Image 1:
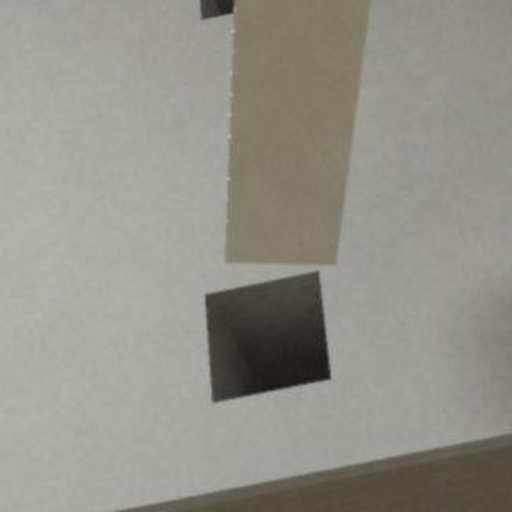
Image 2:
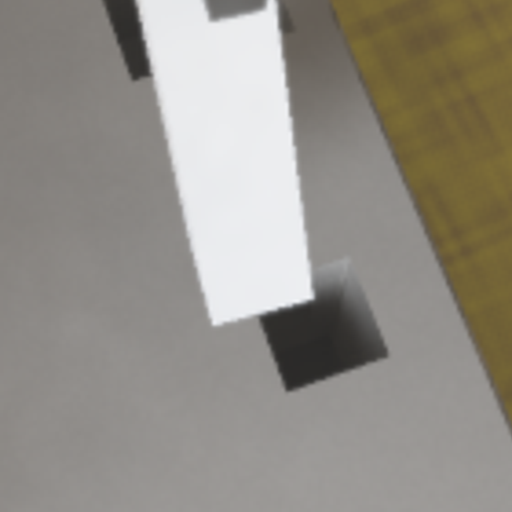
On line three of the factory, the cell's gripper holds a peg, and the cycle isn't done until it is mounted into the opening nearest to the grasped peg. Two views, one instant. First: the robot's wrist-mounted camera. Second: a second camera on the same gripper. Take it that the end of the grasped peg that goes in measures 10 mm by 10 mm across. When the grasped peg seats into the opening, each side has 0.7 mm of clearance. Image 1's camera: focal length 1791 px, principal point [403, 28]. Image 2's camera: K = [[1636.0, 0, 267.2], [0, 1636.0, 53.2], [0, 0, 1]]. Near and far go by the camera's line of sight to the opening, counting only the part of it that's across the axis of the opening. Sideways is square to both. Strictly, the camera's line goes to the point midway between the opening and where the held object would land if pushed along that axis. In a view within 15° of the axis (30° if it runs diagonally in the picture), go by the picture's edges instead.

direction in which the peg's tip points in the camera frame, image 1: [-0.10, 0.62, 0.78]
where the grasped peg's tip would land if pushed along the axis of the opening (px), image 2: [248, 303]
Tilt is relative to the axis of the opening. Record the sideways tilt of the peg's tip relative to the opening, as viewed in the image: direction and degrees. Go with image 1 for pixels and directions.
Left, 16°
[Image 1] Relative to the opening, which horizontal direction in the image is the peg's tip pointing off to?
Left
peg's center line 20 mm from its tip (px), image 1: [291, 90]
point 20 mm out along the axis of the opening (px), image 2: [333, 260]
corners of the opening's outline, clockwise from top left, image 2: [248, 291], [349, 256], [390, 356], [286, 393]
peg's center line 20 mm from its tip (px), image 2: [229, 149]
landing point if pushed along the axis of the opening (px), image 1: [306, 268]
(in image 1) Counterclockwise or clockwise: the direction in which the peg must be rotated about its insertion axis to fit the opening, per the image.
counterclockwise
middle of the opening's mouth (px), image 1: [266, 335]
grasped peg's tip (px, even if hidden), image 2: [250, 273]
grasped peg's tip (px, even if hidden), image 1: [281, 219]
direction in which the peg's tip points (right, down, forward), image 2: [0.09, 0.65, 0.75]
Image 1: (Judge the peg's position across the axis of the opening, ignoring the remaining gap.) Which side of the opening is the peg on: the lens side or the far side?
the far side
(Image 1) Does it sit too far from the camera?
Yes.
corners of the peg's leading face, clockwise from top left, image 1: [232, 176], [330, 179], [330, 263], [229, 261]
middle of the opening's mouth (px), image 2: [318, 323]
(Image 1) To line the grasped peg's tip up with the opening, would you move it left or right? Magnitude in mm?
6.3 mm left
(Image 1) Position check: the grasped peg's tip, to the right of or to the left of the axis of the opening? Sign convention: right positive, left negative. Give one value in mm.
6.3
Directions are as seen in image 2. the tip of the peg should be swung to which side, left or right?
left
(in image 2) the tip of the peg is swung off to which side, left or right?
right
